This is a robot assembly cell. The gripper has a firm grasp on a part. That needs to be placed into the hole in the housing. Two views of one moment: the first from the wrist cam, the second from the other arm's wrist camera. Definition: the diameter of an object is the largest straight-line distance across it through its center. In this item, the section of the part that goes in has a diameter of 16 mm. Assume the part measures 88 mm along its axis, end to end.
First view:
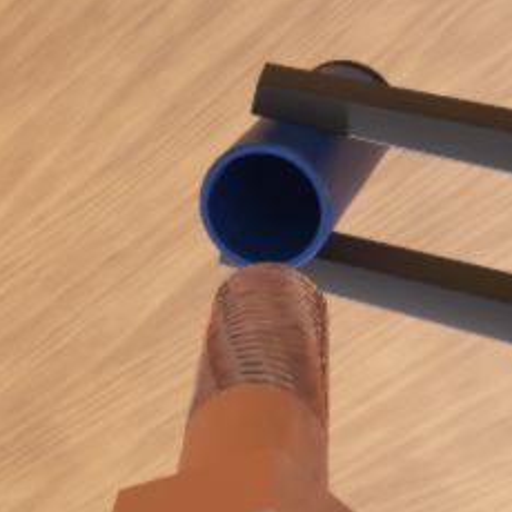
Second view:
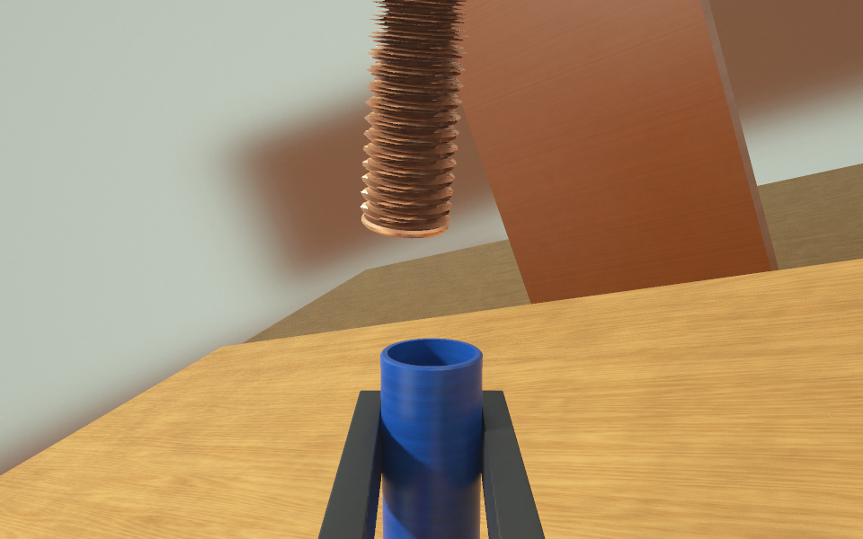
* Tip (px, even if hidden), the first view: (268, 317)
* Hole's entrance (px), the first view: (263, 209)
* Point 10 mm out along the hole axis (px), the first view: (245, 229)
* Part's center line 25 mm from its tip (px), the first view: (261, 387)
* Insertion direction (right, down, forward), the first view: [0.26, -0.30, 0.92]
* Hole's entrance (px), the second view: (431, 352)
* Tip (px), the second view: (405, 224)
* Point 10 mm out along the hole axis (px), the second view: (431, 302)
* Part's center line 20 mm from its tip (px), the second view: (413, 108)
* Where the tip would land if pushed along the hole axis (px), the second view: (406, 366)
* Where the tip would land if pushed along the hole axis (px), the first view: (312, 254)
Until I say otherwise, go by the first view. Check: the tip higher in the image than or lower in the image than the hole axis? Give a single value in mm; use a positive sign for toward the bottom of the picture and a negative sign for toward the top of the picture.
6.3
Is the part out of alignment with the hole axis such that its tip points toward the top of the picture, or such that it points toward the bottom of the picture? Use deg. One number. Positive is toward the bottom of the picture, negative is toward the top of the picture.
2
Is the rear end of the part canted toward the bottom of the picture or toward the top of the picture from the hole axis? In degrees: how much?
2° up
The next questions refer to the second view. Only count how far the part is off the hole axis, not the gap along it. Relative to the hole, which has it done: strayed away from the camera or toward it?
toward
